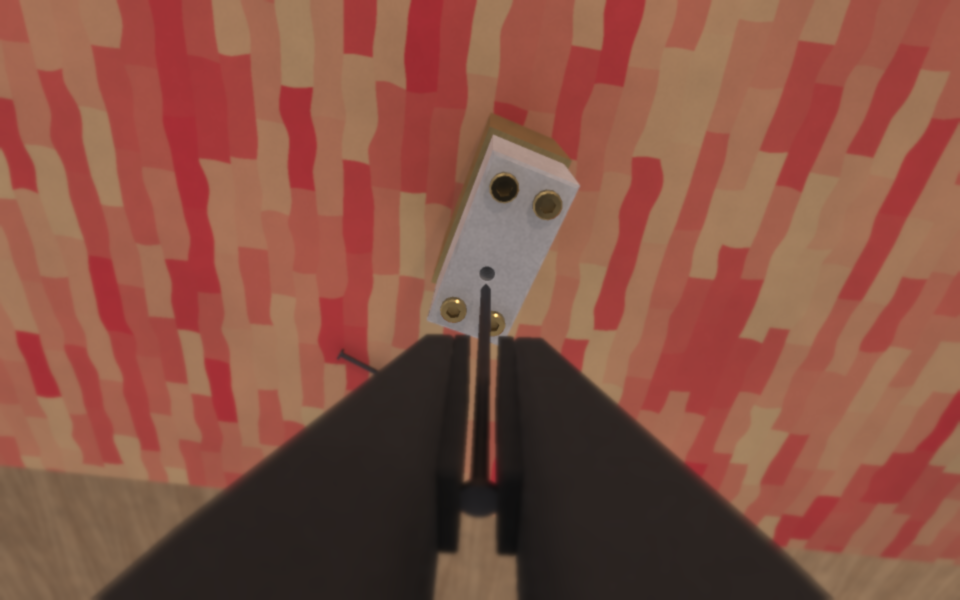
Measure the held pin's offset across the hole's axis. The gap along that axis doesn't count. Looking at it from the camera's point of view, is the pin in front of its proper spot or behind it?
behind
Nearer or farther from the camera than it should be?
farther
